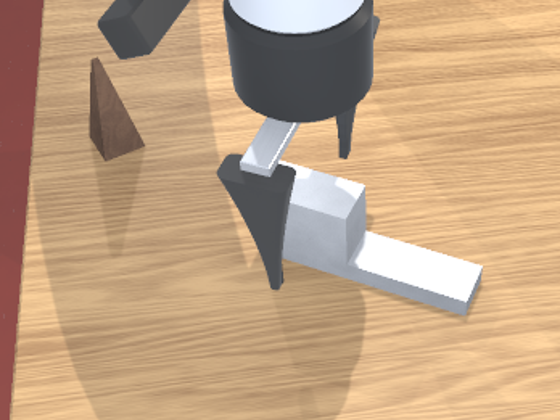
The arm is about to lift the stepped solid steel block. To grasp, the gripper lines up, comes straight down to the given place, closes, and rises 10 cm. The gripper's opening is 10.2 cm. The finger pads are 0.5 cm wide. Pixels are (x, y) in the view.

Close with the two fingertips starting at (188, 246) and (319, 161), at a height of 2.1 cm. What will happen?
A finger catches its edge, and pushes it aside.
